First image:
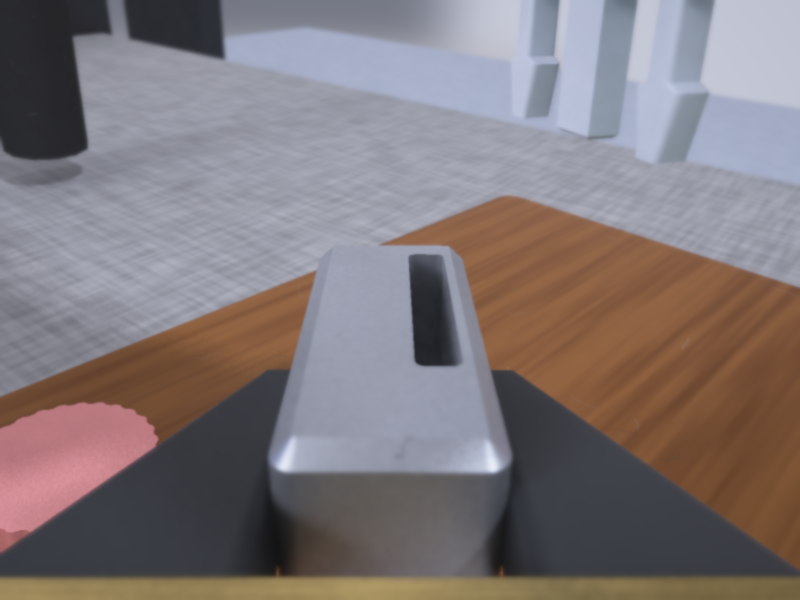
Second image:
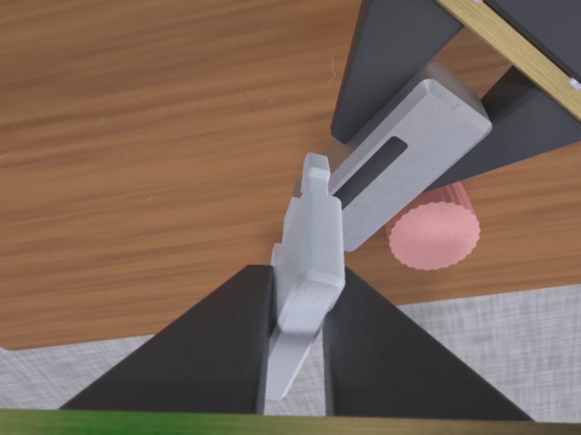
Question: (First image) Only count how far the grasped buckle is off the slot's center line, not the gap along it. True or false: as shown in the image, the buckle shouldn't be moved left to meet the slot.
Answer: False

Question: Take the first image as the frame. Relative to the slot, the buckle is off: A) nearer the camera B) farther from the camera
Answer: B

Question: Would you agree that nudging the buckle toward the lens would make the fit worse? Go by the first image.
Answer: No
